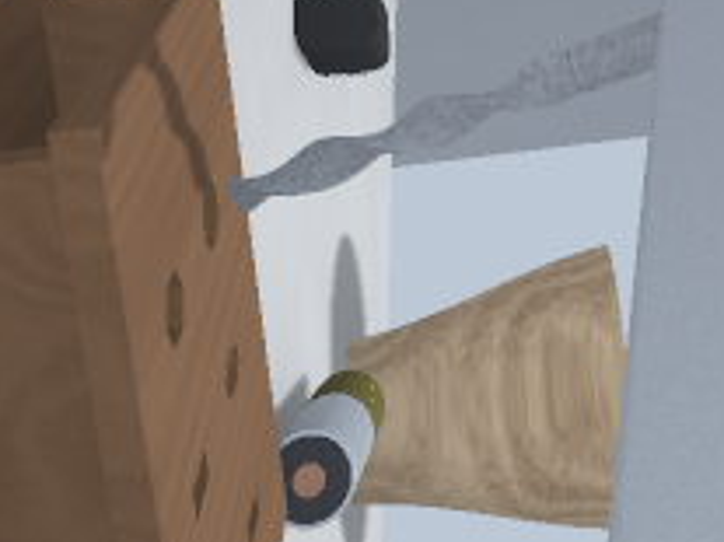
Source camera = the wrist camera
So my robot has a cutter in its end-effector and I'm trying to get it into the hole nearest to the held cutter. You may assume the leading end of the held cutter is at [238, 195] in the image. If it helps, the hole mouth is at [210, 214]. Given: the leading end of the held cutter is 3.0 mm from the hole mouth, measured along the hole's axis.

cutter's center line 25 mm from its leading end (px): [420, 128]
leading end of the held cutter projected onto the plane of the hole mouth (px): [212, 199]
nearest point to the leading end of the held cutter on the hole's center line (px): [236, 211]
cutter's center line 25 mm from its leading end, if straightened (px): [441, 170]
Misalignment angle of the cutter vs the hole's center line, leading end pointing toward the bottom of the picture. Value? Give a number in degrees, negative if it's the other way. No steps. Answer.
12
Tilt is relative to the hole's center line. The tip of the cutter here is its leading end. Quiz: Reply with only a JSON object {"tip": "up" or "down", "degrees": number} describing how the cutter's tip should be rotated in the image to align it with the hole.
{"tip": "up", "degrees": 12}
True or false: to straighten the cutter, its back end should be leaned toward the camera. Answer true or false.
false
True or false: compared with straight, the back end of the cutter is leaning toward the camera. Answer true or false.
true
